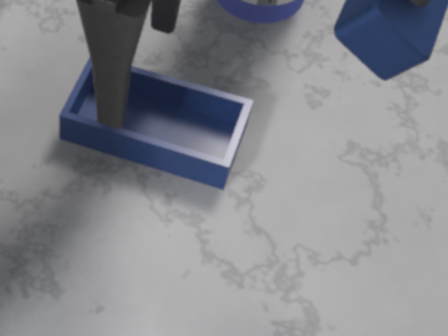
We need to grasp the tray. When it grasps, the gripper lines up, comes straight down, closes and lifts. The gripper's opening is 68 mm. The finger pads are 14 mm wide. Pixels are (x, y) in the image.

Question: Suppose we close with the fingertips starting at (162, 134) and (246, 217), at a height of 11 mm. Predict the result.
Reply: It's held firmly, and lifts cleanly.
